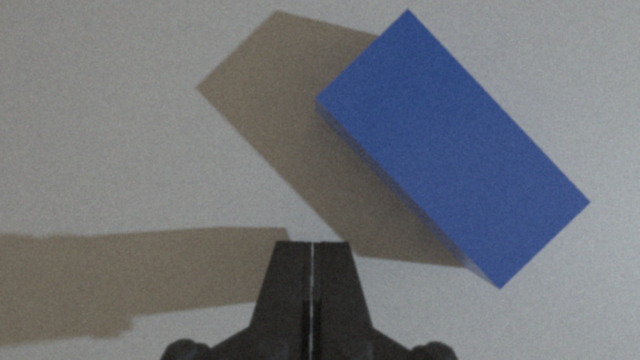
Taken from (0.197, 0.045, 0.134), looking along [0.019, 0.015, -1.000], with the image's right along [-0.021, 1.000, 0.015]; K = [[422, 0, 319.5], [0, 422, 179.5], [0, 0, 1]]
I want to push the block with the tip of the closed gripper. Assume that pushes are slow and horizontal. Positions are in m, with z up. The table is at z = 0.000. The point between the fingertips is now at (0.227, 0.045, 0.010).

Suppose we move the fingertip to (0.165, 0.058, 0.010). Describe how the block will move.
It slides, and turns clockwise by about 35° (seen from above).

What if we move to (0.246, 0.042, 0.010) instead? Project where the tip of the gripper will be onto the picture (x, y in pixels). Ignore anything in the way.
(301, 338)

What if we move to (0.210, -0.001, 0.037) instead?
(114, 223)
